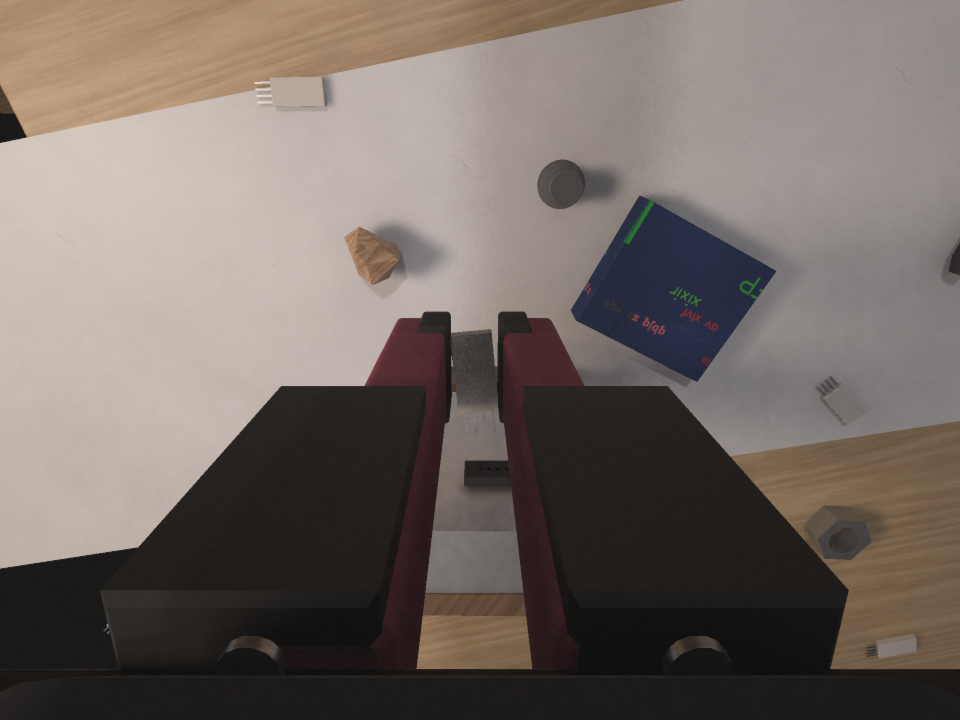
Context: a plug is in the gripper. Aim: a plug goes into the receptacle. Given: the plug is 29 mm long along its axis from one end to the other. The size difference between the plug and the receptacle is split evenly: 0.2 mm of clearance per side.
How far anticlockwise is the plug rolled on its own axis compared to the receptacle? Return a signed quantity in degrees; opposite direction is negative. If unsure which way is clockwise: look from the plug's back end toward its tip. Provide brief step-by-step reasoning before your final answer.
Across its tip, its midline runs from (466, 434) to (496, 431)
Matched to the receptacle, that would run from (466, 434) to (496, 431)
So it's rolled about 0°
Answer: 0
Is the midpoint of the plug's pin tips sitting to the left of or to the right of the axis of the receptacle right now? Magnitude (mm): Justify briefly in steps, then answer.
Tip at (481, 433), receptacle at (494, 468)
Gap along the axis ≈ 11.1 mm
Pushed straight in, it lands at (481, 467)
Its miss has a component of 13.1 px to the left
Scale that way ≈ 3.5 px/mm
Offset = 13.1 / 3.5 = 3.7 mm
Answer: Left, 3.7 mm
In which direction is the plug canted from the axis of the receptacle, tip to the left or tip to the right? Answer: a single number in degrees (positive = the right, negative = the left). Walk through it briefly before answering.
Tip at (481, 433)
20 mm back along its center line: (473, 364)
If it were straight, that would be at (481, 366)
The difference has a component of 7.6 px to the left
At about 3.72 px/mm, that's 7.6 / 3.72 = 2.0 mm
Its back end leans asin(2.0 / 20) = 6° that way, so its tip points to the right
Answer: 6
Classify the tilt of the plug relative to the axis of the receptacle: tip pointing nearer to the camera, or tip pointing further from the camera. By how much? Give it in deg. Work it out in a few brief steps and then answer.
Tip at (481, 433)
20 mm back along its center line: (473, 364)
If it were straight, that would be at (481, 366)
The difference has a component of 2.9 px further from the camera
At about 1.42 px/mm, that's 2.9 / 1.42 = 2.0 mm
Its back end leans asin(2.0 / 20) = 6° that way, so its tip points nearer to the camera
Answer: Nearer, 6°
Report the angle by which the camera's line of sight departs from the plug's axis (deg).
67°
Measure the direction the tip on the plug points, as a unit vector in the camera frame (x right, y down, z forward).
[0.10, 0.96, 0.27]
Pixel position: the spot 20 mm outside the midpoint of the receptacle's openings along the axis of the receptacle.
(494, 405)
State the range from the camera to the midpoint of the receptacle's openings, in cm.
17.1 cm
